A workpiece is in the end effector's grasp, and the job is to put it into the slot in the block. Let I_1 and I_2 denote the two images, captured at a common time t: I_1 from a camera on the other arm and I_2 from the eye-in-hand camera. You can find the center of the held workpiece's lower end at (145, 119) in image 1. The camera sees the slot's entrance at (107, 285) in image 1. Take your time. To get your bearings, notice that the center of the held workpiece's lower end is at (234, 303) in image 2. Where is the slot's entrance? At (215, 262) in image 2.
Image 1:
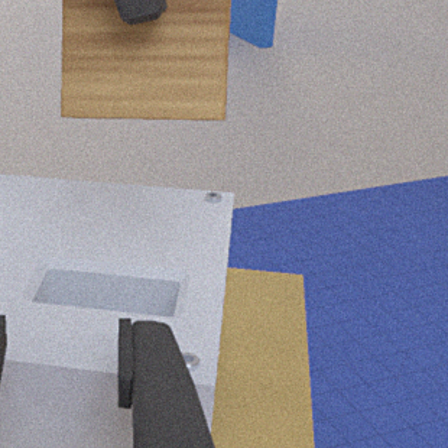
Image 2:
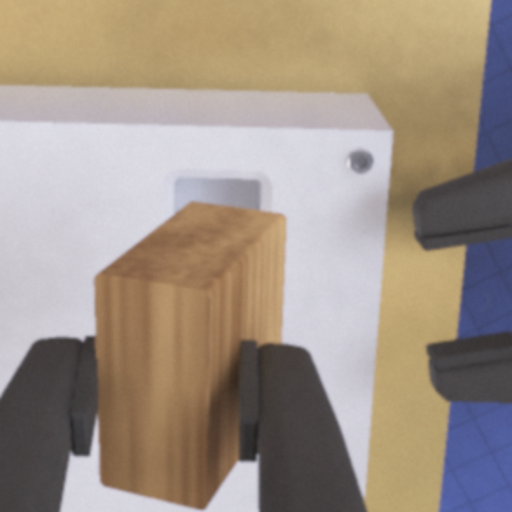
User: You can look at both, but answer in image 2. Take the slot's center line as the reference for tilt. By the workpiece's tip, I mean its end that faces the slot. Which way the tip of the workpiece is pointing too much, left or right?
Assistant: It points too much to the right.

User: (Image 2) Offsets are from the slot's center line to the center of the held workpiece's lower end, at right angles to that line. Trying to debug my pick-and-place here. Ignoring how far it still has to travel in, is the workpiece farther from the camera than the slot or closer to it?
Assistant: Closer

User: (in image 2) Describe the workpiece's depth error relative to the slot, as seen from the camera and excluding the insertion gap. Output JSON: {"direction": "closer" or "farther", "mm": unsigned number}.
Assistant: {"direction": "closer", "mm": 7.5}

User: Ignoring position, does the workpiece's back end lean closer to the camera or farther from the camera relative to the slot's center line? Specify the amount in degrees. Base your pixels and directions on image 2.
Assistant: 3° farther
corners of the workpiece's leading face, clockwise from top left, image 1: (59, 117), (223, 119), (225, 120), (76, 118)
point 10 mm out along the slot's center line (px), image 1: (107, 245)
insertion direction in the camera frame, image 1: [0.01, 0.88, 0.48]
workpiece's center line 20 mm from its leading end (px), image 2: (182, 360)
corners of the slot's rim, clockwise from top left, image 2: (173, 179), (262, 181), (255, 340), (171, 338)
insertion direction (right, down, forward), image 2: [0.03, -0.31, 0.95]
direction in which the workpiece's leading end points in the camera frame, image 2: [0.38, -0.33, 0.87]
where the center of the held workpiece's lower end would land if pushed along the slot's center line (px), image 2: (233, 223)
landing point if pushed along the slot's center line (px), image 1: (138, 296)

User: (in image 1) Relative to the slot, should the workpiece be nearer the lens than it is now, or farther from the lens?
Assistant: Farther

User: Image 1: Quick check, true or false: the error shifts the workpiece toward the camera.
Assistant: True

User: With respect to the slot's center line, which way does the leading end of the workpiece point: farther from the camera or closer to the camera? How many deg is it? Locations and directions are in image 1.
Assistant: 20° closer

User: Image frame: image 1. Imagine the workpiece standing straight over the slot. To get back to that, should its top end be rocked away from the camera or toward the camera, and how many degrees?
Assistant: Toward the camera, 20 degrees.
